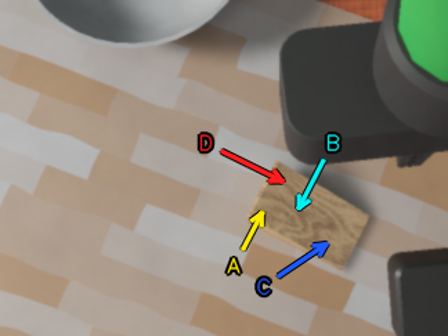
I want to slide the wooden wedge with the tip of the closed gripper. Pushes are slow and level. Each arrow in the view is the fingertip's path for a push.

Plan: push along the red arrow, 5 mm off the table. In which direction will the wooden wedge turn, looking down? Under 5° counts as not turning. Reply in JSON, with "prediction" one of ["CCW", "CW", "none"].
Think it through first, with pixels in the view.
The push goes from [222, 151] to [282, 180].
In the view, it goes mostly right.
The center of mass is at [296, 211].
The push's line passes above the center of mass.
Pushing right, above the center of mass, turns it clockwise.
Answer: {"prediction": "CW"}
